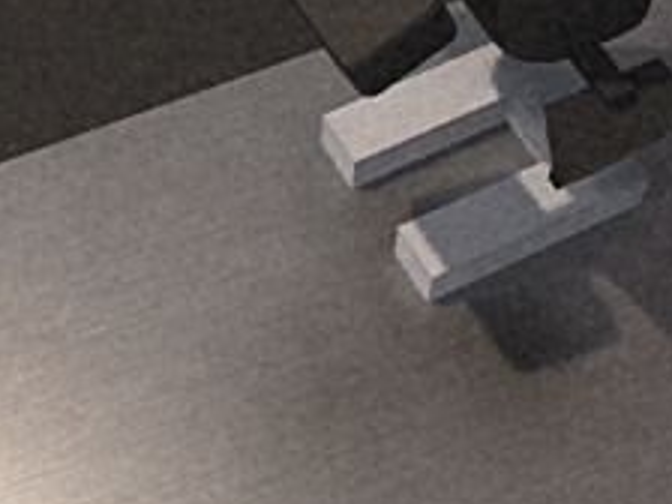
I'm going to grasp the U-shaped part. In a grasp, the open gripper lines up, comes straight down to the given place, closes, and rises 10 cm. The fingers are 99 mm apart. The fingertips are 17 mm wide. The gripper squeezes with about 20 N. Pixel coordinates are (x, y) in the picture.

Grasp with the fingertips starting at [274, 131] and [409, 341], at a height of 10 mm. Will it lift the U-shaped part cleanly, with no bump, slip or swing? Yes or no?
No
